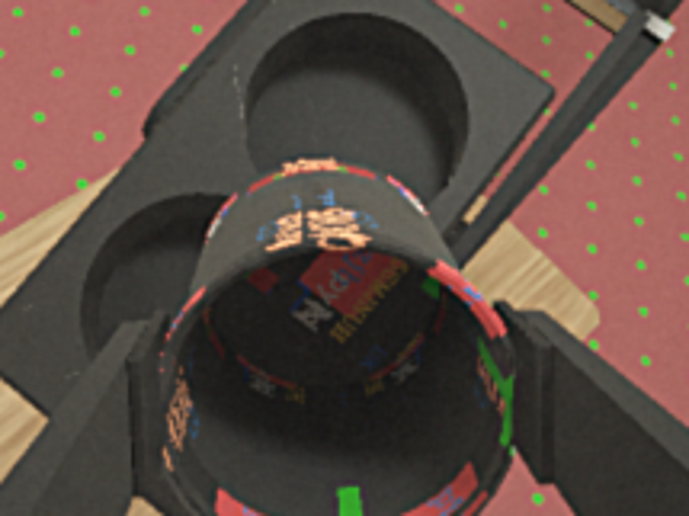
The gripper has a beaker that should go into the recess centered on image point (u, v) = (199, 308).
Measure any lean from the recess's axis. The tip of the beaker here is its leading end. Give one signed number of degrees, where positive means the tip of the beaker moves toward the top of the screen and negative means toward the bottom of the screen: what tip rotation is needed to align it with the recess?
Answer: -30.4
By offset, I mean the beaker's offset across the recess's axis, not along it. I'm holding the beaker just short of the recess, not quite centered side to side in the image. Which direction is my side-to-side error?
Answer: Rightward.
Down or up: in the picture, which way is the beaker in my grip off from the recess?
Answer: up
